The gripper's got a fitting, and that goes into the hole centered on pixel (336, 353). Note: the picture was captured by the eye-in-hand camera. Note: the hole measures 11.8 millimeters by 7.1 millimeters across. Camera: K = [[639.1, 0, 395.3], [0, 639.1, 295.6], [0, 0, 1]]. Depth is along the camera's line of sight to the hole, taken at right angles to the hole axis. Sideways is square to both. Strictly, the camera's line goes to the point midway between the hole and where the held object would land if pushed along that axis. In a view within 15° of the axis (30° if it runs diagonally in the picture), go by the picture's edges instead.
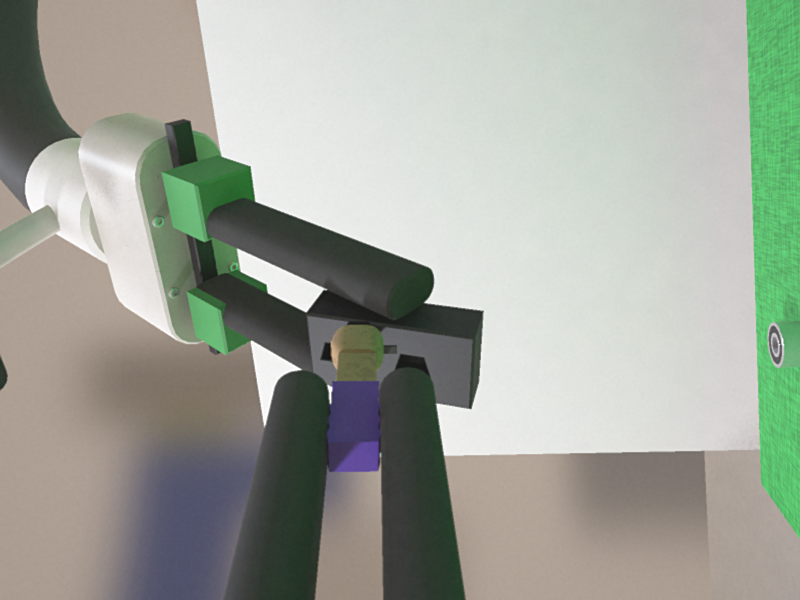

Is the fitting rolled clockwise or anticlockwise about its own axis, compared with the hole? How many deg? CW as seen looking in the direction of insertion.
clockwise, 1.8 deg

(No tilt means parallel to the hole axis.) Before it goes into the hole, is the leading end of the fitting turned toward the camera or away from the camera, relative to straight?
away

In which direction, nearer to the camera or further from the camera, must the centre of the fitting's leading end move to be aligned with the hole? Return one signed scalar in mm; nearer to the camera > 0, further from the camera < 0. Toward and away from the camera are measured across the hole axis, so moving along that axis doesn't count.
-14.8

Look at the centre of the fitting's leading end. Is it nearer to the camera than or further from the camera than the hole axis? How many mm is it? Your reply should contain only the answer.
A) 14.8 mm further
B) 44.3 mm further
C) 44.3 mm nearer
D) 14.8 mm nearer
D

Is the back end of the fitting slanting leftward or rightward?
It slants rightward.

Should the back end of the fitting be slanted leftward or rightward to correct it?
It should be slanted leftward.
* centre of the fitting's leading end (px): (358, 327)
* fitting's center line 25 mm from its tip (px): (356, 371)
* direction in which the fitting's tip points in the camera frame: [-0.03, -0.44, 0.90]
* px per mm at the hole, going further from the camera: 2.3
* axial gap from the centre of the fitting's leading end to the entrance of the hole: 1.1 mm
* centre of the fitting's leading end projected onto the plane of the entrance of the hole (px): (359, 325)
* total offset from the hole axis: 14.9 mm
